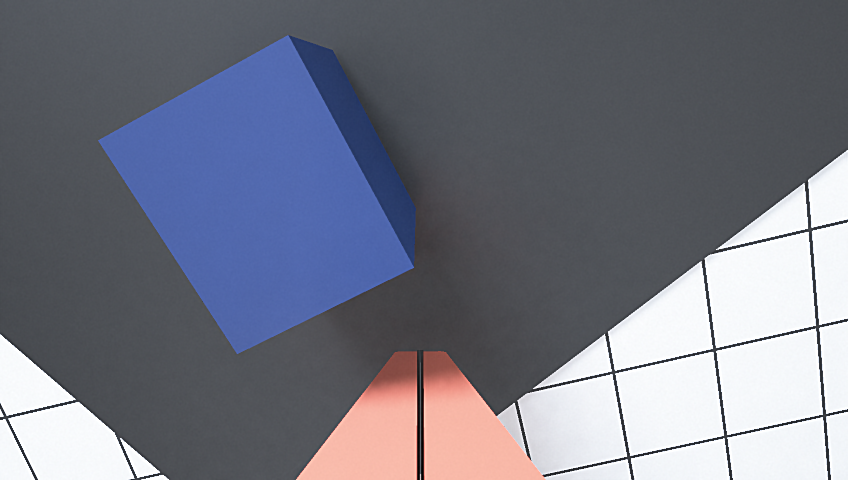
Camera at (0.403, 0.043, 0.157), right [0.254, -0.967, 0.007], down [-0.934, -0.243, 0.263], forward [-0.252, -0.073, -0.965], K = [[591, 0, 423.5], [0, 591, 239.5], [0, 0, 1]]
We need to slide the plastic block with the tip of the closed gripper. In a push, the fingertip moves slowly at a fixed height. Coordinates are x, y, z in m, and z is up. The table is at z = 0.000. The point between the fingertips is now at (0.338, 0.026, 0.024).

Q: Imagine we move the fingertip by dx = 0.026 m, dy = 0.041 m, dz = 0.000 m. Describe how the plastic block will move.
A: It slides, and turns clockwise by about 30° (seen from above).

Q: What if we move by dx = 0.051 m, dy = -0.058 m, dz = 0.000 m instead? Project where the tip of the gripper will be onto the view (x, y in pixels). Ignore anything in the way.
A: (718, 221)

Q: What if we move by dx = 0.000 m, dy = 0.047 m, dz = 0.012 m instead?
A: (216, 335)

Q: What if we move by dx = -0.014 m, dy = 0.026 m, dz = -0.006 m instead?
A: (309, 374)
